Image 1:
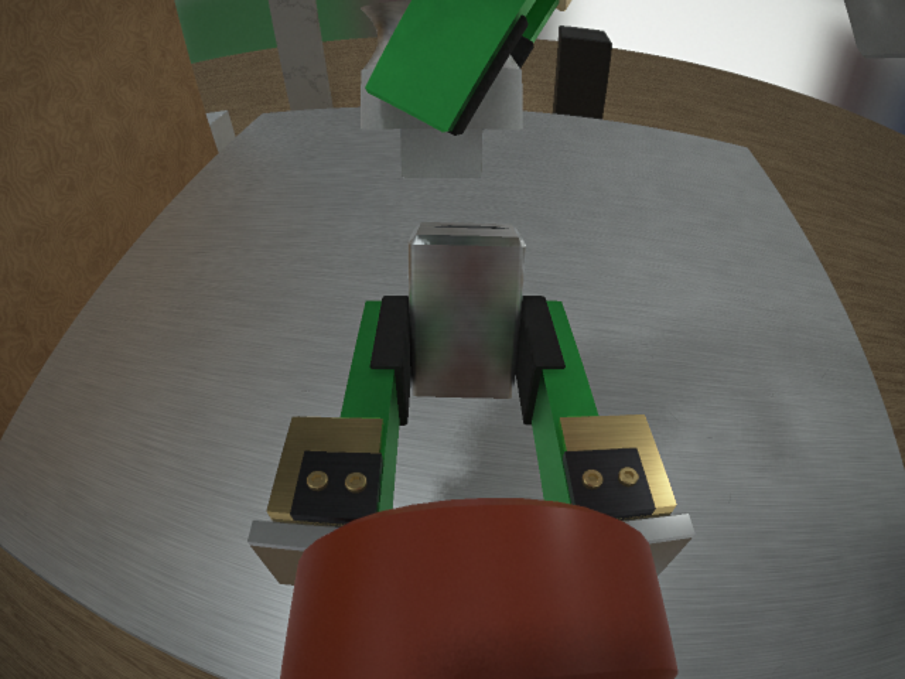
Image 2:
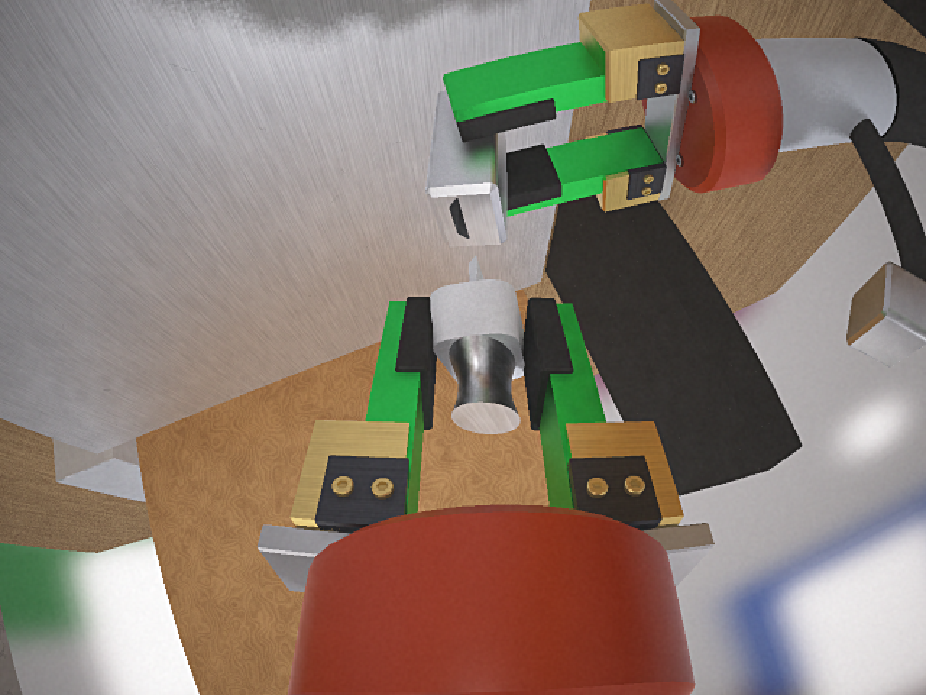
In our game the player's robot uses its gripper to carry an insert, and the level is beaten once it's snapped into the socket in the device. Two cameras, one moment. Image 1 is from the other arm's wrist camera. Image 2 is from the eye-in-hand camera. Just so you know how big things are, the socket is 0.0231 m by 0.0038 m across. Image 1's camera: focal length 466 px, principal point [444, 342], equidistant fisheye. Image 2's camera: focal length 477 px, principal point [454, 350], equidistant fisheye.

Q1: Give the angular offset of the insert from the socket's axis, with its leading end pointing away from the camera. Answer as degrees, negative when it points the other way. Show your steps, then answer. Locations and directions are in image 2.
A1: If it were straight, the insert would be seen about 60° from end-on
It's seen about 59° from end-on
Its rear end leans 60 - 59 = 1° towards the camera, so its leading end points away from the camera
Answer: 1

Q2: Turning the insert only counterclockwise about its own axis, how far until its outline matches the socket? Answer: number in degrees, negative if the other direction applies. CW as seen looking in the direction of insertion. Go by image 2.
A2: -2

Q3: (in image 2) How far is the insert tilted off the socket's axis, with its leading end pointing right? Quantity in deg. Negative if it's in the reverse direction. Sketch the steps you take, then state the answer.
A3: Leading end at [477, 273]
30 mm back along its center line: [483, 358]
If it were straight, that would be at [473, 359]
The difference has a component of 9.7 px right
At about 3.28 px/mm, that's 9.7 / 3.28 = 3.0 mm
Its rear end leans asin(3.0 / 30) = 6° that way, so its leading end points left
Answer: -6

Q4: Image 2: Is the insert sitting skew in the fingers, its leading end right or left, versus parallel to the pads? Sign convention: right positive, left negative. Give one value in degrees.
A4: -3

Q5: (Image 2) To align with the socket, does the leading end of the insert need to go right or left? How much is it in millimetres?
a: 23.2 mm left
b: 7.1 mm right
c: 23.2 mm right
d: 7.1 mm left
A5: d

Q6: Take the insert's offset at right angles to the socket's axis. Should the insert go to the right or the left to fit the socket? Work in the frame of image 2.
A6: It should go to the left.

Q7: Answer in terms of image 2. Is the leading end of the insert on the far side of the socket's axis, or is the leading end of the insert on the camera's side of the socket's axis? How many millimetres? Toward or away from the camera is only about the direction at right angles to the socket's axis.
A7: Far side, 7.7 mm
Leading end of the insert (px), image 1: [441, 177]
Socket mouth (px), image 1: [471, 226]
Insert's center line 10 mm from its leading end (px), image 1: [441, 142]
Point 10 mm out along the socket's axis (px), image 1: [472, 194]
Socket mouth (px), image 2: [458, 220]
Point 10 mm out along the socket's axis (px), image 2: [457, 245]
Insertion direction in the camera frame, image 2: [0.06, -0.93, 0.35]
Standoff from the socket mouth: 15.6 mm
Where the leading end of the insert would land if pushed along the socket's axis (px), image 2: [478, 234]
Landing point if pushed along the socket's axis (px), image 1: [441, 230]

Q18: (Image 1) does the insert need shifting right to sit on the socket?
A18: yes

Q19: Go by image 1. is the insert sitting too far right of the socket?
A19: no
